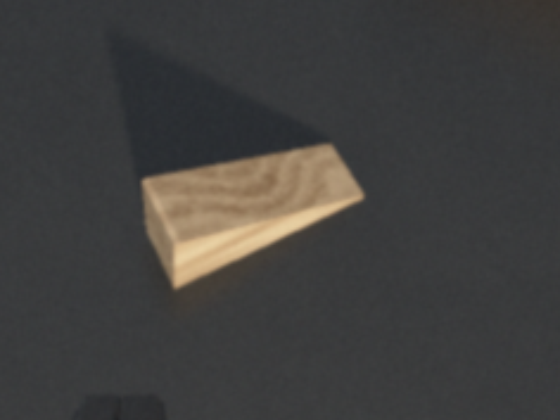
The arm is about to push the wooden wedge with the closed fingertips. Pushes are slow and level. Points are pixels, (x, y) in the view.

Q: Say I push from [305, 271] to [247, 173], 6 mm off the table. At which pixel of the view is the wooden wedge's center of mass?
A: [231, 211]

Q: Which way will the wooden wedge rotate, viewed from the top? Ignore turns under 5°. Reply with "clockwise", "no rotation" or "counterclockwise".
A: counterclockwise
